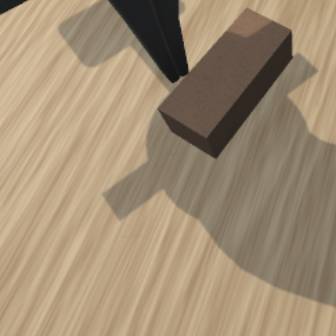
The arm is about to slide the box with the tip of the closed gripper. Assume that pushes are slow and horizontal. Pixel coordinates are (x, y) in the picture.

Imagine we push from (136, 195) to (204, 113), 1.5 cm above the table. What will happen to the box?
It slides along with almost no turn.
